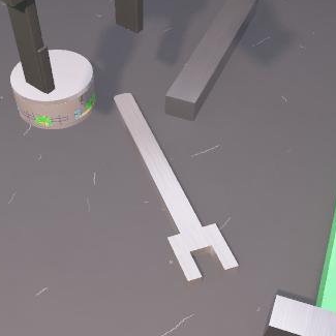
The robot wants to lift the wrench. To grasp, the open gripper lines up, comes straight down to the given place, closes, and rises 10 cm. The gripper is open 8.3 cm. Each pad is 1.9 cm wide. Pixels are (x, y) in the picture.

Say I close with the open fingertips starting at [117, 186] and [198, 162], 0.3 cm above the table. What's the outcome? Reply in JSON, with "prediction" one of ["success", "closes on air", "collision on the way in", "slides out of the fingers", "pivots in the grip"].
{"prediction": "success"}
